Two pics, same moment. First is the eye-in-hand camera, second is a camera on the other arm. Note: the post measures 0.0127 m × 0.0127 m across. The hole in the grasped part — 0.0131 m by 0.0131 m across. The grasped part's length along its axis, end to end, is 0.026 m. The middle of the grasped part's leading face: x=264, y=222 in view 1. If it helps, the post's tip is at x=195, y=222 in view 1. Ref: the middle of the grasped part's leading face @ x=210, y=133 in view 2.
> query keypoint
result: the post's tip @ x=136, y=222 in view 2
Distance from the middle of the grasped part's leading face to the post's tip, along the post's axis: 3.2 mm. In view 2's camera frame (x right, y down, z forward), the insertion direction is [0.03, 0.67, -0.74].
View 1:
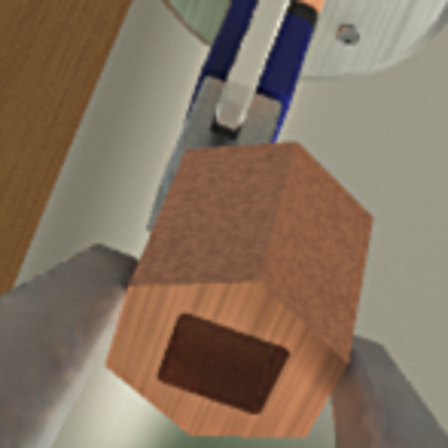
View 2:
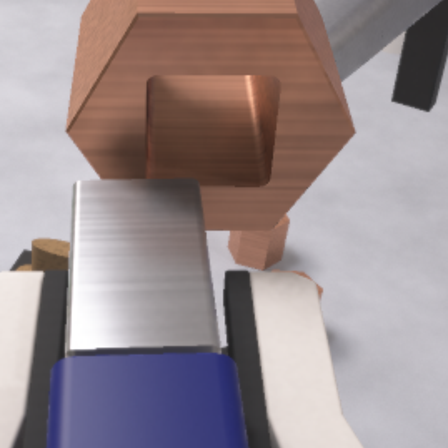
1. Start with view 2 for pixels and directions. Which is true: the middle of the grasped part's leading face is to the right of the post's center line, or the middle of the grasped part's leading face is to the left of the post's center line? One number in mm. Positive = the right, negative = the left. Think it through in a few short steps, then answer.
Leading end at x=210, y=133, post at x=136, y=222
Gap along the axis ≈ 3.2 mm
Pushed straight on, it lands at x=213, y=151
Its miss has a component of 83.2 px to the right
Scale that way ≈ 9.87 px/mm
Offset = 83.2 / 9.87 = 8.4 mm
Answer: 8.4
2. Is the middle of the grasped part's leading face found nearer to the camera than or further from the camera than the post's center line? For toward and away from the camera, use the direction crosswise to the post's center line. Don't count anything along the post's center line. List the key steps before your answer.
View 2: leading end at x=210, y=133, post at x=136, y=222
View 1: leading end at x=264, y=222, post at x=195, y=222
Let g be the gap along the axis, d the offset away from view 2's camera, and s the offset to the right in view 2
s ≈ 8.4 mm
In view 2 it looks 8.5 mm out along the axis: 0.62 g - 0.78 d + 0.06 s = 8.5
In view 1 it looks 8.5 mm across the axis (right is positive): -1.0 d + 0.08 s = 8.5
Solving: g = 3.0 mm, d = -7.8 mm
Answer: nearer
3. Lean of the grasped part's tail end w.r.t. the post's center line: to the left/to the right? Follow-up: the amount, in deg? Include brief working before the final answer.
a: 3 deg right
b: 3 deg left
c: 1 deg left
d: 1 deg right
Leading end at x=210, y=133
20 mm back along its center line: x=203, y=39
If it were straight, that would be at x=195, y=39
The difference has a component of 7.4 px to the right
At about 8.55 px/mm, that's 7.4 / 8.55 = 0.9 mm
Its tail end leans asin(0.9 / 20) = 3° that way, so its leading end points to the left
Answer: a
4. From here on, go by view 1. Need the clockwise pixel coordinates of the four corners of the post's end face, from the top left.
x=167, y=183, x=241, y=210, x=221, y=260, x=151, y=234
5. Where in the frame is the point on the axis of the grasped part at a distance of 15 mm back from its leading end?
x=240, y=300
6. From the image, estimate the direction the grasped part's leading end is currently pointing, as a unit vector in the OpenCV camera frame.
[0.17, -0.54, 0.83]
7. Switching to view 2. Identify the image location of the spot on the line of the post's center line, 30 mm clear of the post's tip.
x=130, y=76
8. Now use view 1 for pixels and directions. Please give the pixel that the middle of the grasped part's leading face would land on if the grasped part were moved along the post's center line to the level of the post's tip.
x=268, y=206
